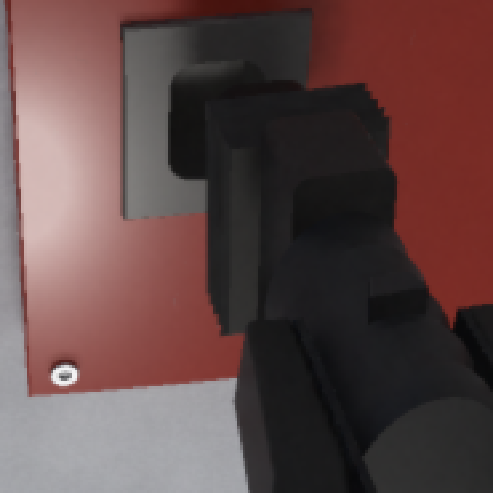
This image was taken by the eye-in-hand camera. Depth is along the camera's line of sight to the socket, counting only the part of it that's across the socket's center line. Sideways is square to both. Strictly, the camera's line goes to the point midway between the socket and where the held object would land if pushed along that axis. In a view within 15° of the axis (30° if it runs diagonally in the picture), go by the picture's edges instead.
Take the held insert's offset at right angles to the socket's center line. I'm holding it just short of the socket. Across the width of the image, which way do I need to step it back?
To the left.
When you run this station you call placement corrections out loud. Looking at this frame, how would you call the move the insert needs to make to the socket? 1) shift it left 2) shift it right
1
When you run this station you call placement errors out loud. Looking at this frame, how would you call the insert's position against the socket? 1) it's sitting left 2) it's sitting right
2
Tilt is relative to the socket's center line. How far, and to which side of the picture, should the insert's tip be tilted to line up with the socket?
3° to the right
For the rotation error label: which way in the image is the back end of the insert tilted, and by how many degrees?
Right, 3°
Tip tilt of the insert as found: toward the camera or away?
As found, the tip is tilted 5° away from the camera.
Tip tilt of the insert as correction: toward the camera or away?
As correction, the tip should be tilted 5° toward the camera.
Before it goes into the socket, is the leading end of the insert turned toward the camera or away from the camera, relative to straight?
away
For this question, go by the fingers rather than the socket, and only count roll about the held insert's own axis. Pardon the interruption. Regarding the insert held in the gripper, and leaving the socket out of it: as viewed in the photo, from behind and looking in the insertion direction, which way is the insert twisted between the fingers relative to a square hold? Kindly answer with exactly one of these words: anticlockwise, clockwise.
anticlockwise
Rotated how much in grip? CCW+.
+6°
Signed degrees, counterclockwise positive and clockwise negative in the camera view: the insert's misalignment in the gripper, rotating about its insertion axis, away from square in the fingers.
6°
